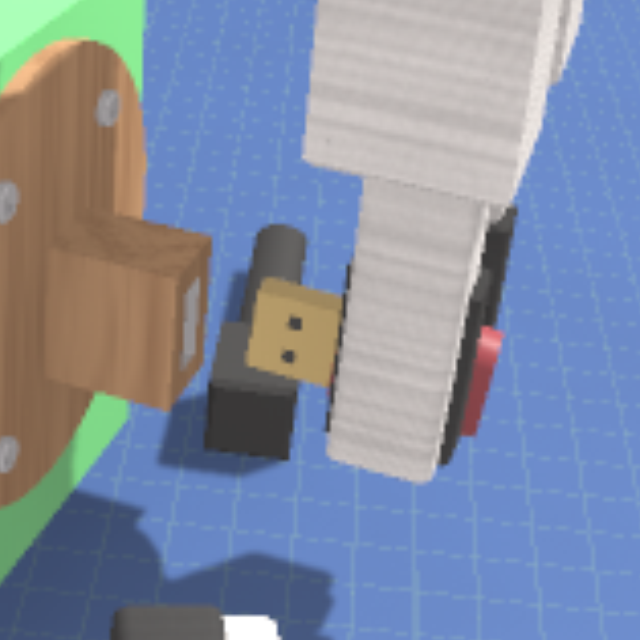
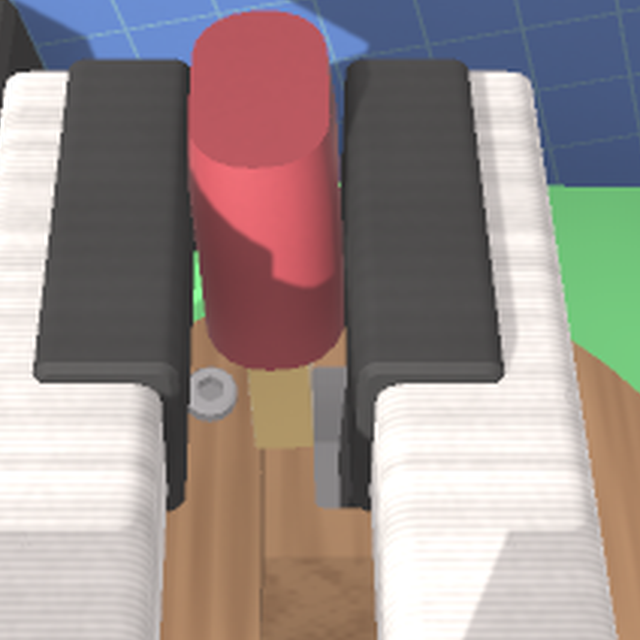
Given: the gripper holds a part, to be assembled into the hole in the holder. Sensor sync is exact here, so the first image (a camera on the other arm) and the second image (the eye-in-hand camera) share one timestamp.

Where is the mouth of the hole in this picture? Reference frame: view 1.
[190, 324]

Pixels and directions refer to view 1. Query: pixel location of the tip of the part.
[255, 320]

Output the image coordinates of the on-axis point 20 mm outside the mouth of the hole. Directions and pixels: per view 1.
[333, 361]

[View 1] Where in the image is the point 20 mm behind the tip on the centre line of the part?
[398, 360]

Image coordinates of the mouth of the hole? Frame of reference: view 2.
[344, 435]

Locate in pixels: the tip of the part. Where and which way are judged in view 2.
[284, 382]

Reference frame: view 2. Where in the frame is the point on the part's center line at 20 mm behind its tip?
[269, 211]

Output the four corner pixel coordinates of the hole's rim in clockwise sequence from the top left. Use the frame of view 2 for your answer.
[312, 366], [371, 367], [379, 508], [315, 507]

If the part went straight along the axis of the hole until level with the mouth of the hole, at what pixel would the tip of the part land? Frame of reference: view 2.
[281, 432]

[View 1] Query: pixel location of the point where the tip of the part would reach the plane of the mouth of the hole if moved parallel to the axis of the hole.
[204, 307]

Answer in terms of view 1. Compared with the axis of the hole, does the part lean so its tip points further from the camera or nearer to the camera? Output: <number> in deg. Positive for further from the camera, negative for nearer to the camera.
-6.0

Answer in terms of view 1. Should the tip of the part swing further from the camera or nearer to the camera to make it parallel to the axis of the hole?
further

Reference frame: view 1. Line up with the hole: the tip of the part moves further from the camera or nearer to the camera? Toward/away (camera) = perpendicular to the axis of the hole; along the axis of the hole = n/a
nearer

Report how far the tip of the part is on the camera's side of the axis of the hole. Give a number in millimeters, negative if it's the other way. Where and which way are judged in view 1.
-4.4

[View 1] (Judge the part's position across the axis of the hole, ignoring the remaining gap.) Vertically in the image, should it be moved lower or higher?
Lower

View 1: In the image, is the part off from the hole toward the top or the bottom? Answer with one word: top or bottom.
top

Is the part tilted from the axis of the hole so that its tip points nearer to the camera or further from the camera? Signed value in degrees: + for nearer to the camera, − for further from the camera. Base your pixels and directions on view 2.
3.5

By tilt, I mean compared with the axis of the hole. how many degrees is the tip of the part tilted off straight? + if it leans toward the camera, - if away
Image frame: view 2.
+3.5°
